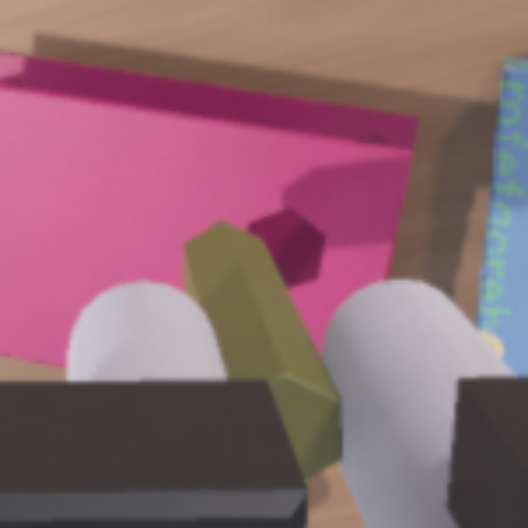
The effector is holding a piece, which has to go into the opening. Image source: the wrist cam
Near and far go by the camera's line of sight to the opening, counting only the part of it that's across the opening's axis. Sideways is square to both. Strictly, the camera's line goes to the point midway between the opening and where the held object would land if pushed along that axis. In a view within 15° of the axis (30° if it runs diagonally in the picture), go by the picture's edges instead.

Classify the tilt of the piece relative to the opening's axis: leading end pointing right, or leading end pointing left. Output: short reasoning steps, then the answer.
Leading end at [222, 263]
30 mm back along its center line: [252, 343]
If it were straight, that would be at [174, 349]
The difference has a component of 67.6 px right
At about 10.26 px/mm, that's 67.6 / 10.26 = 6.6 mm
Its rear end leans asin(6.6 / 30) = 13° that way, so its leading end points left
=> left
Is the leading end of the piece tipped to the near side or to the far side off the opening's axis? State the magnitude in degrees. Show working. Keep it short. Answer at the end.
Leading end at [222, 263]
30 mm back along its center line: [252, 343]
If it were straight, that would be at [174, 349]
The difference has a component of 35.8 px to the near side
At about 9.55 px/mm, that's 35.8 / 9.55 = 3.7 mm
Its rear end leans asin(3.7 / 30) = 7° that way, so its leading end points to the far side
=> 7 degrees to the far side
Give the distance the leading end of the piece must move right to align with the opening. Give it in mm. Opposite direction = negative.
+5.9
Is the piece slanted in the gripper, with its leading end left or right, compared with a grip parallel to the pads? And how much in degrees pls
0 degrees
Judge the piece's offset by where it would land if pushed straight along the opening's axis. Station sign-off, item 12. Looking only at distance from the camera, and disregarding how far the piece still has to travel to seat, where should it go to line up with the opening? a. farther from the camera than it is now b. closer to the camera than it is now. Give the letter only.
a
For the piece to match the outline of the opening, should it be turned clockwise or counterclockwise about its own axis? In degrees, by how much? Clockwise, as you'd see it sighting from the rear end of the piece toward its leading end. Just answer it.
10 degrees clockwise
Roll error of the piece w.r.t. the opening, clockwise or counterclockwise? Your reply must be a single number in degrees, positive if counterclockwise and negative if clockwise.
+10
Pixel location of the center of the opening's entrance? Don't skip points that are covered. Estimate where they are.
[283, 250]
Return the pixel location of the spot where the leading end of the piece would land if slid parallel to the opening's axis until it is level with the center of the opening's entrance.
[247, 220]
